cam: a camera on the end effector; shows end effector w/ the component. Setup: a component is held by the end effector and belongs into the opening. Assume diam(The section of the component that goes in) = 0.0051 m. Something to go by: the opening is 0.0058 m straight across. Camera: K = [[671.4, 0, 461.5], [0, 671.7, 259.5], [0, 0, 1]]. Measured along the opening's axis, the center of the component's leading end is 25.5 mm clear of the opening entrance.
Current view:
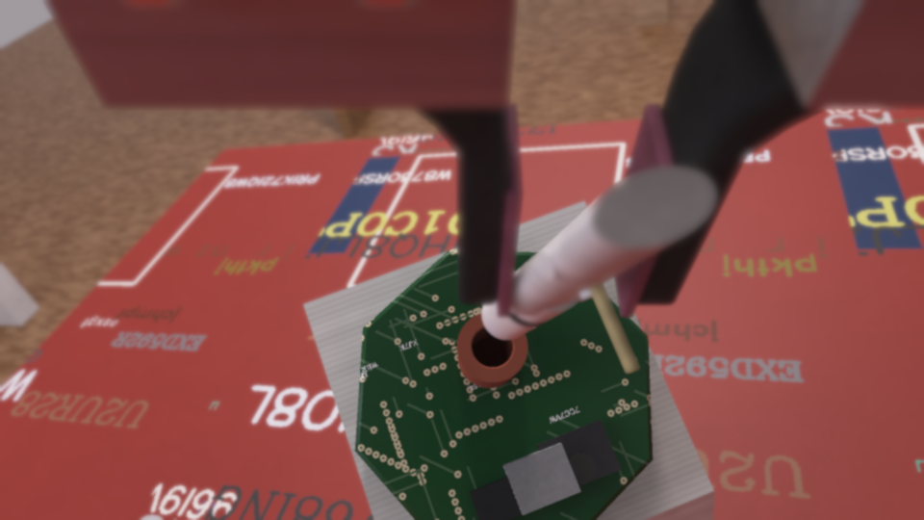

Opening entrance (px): (492, 346)
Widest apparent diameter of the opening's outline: 42 px
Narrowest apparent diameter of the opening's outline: 41 px
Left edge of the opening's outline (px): (471, 346)
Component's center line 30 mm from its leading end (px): (623, 229)
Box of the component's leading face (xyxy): [481, 291, 529, 340]
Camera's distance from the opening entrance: 9.5 cm
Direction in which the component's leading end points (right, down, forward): [-0.18, 0.25, 0.95]
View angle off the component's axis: 17°
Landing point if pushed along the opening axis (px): (494, 344)

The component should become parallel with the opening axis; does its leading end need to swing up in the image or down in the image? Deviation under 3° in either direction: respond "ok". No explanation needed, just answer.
ok

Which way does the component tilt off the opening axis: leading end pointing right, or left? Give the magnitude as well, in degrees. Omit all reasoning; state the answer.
Left, 10°
